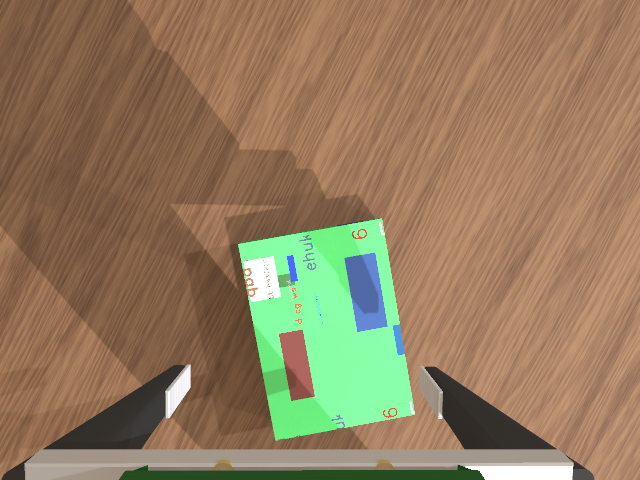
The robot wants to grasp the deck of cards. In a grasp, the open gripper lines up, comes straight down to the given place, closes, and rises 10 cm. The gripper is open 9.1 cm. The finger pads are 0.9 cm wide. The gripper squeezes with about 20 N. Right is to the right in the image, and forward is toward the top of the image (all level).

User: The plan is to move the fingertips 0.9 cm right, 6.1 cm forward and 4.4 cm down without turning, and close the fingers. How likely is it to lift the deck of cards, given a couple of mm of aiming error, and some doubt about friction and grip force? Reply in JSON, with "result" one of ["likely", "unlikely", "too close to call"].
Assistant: {"result": "unlikely"}

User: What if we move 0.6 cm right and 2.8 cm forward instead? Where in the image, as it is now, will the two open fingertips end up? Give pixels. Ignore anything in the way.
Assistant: (203, 305) and (433, 308)

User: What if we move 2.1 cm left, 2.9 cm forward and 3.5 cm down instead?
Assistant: (166, 289) and (356, 291)

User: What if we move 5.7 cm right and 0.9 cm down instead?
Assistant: (332, 365) and (544, 367)

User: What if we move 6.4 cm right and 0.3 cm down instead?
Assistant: (352, 371) and (571, 372)
